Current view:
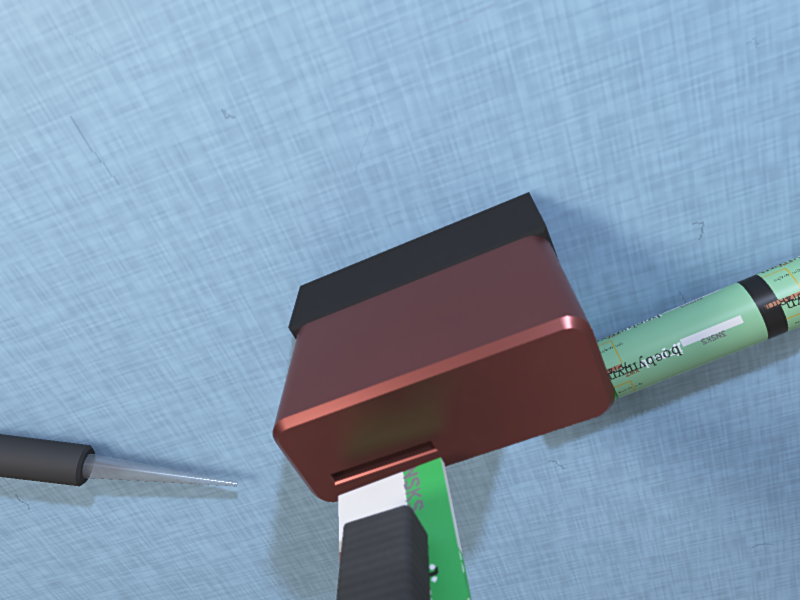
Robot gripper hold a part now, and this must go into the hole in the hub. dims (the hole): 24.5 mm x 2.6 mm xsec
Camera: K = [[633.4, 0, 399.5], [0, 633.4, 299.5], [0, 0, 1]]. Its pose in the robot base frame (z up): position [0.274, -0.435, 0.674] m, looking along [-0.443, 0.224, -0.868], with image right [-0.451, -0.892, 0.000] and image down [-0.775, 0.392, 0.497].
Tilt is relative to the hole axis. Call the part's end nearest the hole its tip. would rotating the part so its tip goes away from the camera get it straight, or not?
yes
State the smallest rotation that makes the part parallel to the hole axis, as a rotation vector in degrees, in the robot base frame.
[-3, 5, 0]
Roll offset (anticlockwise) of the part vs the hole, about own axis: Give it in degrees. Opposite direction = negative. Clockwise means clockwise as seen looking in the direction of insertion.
-1
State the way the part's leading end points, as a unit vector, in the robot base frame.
[0.09, 0.06, -0.99]
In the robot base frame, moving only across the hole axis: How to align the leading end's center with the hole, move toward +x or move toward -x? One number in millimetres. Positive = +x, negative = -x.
1.1
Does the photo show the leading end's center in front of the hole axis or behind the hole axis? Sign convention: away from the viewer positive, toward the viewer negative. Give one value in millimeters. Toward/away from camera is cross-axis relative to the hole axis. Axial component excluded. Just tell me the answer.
0.2
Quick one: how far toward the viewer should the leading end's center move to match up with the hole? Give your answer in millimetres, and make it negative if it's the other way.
0.2
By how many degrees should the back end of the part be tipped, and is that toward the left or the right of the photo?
5°, toward the left.
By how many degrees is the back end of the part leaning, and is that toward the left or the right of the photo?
5°, toward the right.
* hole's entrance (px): [382, 463]
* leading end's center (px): [390, 479]
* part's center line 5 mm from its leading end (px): [392, 497]
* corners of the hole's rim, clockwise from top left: [330, 475], [431, 441], [435, 449], [335, 483]
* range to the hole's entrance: 14.5 cm
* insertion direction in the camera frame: [0.00, -0.50, 0.87]
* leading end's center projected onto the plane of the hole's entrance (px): [391, 463]
